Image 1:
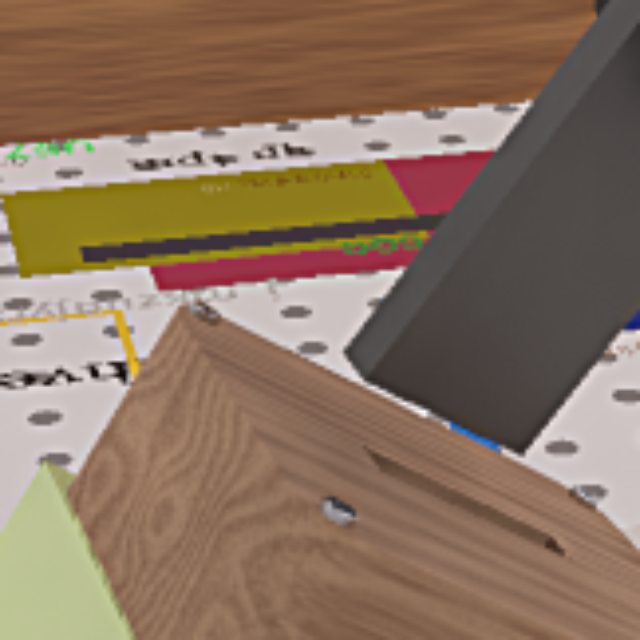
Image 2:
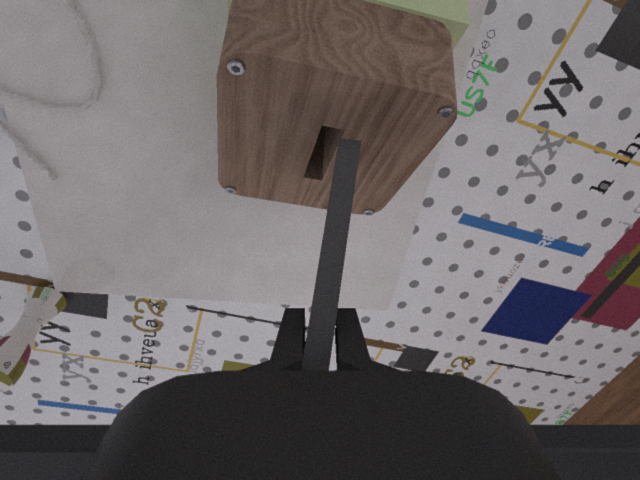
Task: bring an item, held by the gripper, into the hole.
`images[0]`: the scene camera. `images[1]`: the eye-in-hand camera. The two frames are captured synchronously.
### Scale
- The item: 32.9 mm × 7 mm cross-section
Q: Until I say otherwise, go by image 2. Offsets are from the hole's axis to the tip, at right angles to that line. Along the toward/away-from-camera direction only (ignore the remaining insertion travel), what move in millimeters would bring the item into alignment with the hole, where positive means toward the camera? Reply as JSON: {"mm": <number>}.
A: {"mm": -7}
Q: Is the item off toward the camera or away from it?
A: toward
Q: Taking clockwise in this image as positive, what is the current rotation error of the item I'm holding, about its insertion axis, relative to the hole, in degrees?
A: -13°
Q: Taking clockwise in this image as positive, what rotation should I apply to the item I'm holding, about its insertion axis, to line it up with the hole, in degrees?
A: +13°
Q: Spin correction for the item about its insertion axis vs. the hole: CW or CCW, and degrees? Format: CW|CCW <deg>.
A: CW 13
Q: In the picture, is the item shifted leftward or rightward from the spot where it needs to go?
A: It's shifted rightward.
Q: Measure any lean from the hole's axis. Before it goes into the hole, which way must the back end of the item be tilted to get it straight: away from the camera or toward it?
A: The back end must be tilted 3° toward the camera.
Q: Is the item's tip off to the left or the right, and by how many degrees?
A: The right, 5°
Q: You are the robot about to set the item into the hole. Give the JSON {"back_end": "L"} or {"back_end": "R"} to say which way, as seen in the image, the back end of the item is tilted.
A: {"back_end": "L"}
